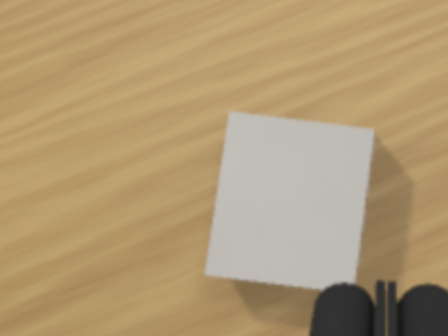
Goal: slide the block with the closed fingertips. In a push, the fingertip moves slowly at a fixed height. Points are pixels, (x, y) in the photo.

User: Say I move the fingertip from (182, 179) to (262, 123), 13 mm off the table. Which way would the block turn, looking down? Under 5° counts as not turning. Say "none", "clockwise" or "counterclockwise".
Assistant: clockwise
